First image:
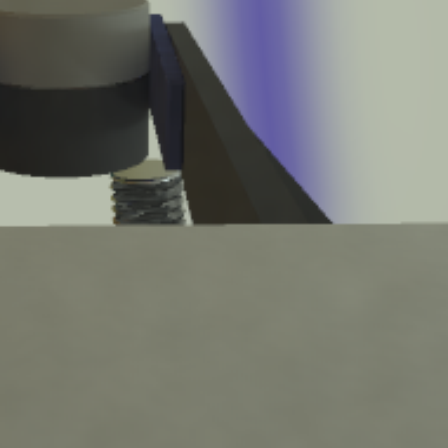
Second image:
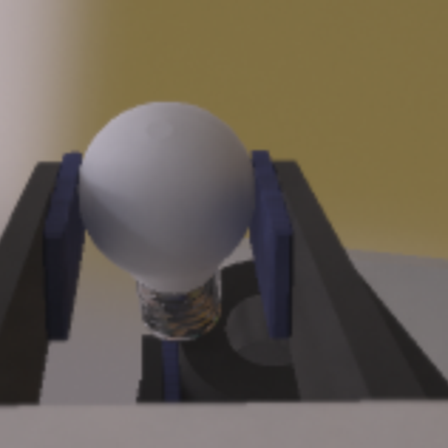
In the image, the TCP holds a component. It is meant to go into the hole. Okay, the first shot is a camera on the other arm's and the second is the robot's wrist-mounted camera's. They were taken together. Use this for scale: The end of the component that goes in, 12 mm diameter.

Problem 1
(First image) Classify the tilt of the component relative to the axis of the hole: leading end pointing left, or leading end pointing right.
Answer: left

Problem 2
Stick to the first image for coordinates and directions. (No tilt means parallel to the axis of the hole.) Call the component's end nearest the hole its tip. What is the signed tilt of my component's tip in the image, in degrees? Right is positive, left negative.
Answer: -4°

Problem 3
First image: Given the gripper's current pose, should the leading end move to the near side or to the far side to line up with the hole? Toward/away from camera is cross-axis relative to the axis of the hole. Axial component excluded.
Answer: near side

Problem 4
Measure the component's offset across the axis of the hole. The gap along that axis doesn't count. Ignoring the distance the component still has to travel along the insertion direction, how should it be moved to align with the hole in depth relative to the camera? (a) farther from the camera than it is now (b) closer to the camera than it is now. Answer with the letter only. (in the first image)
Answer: b

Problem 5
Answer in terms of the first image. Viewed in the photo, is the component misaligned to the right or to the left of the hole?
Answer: Right

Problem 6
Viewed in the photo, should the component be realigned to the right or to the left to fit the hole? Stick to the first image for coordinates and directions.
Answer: Left

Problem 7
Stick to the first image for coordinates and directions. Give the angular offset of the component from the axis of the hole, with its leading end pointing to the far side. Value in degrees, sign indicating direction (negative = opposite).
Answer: 1
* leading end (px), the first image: (145, 169)
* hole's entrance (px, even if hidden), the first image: (63, 151)
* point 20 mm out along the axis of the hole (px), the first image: (64, 270)
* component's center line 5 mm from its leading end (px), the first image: (147, 199)
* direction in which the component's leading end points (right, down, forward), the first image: [-0.09, -0.98, -0.19]
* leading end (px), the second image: (181, 310)
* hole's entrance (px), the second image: (271, 329)
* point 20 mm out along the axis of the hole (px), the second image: (279, 239)
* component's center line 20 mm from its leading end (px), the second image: (170, 221)
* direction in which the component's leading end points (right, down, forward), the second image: [0.07, 0.62, 0.78]
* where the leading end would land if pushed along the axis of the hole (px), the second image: (181, 324)
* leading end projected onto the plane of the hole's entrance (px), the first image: (145, 148)
